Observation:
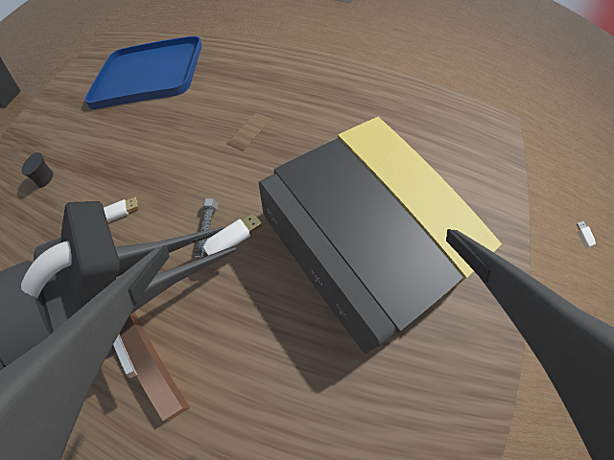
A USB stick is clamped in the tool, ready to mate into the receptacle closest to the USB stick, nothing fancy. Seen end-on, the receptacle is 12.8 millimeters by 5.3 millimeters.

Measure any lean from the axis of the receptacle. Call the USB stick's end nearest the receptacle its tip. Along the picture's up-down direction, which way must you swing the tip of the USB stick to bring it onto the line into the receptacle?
Downward
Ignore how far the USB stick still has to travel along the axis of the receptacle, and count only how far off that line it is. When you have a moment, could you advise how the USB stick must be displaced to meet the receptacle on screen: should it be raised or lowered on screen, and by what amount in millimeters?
Lowered, 3.4 mm
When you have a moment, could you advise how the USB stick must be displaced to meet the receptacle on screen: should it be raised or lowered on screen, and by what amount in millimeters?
Lowered, 3.4 mm
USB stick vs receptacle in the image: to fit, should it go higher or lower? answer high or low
low
